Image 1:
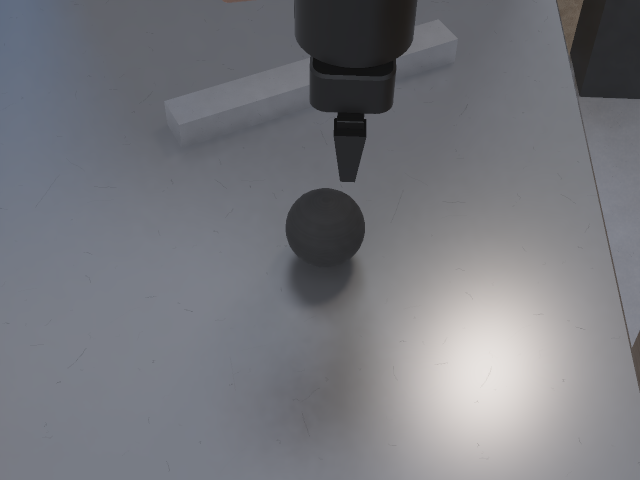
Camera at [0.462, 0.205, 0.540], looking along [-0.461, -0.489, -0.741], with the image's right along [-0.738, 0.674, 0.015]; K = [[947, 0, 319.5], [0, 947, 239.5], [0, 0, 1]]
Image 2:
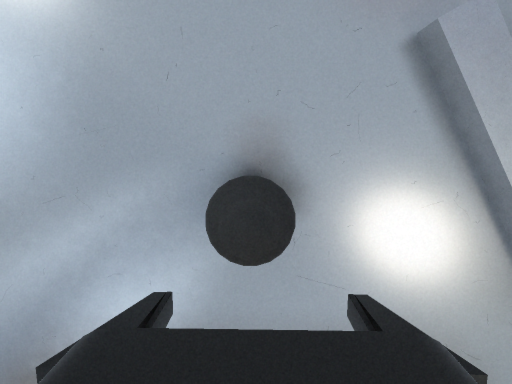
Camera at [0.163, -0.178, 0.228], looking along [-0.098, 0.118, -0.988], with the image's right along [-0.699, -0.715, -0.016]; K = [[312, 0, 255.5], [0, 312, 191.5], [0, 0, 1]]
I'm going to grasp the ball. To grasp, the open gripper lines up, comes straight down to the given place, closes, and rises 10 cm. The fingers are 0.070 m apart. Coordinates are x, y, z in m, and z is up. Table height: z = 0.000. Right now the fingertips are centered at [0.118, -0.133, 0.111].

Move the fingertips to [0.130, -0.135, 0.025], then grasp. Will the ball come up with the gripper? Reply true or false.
true

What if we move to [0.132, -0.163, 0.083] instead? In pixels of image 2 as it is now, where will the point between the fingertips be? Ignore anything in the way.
[283, 213]

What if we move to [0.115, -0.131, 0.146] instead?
[260, 372]

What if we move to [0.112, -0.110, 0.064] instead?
[238, 294]
